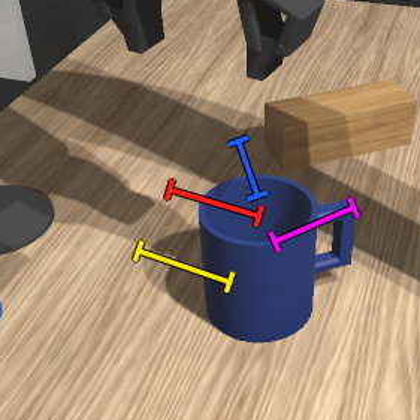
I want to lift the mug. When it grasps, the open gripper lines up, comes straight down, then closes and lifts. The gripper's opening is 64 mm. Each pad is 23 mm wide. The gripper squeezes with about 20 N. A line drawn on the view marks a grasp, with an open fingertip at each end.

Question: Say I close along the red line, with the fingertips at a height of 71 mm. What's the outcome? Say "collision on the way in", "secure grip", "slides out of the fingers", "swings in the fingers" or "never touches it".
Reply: secure grip
